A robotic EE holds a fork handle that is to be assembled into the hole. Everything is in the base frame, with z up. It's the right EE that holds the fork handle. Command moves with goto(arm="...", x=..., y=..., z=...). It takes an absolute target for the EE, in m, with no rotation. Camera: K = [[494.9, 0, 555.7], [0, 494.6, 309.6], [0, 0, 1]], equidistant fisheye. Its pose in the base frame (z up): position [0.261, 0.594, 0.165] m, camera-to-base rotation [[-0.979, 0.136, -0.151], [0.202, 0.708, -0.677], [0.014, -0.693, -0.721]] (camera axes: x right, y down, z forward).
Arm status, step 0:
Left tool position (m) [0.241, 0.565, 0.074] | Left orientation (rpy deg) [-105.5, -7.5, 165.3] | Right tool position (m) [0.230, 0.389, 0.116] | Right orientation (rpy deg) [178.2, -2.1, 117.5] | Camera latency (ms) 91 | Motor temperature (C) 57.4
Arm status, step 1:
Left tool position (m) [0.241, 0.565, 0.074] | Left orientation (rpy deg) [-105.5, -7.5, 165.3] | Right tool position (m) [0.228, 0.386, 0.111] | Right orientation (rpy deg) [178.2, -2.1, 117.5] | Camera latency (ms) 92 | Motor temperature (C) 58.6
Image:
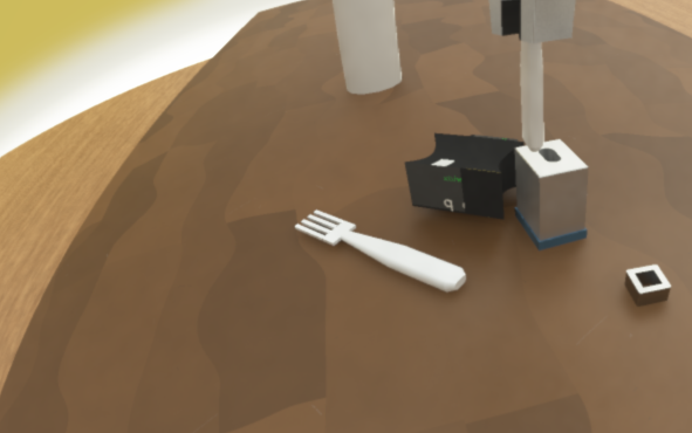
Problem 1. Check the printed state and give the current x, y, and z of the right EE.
[0.228, 0.386, 0.111]
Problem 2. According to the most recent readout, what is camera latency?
92 ms
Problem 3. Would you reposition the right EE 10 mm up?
goto(arm="right", x=0.228, y=0.386, z=0.121)
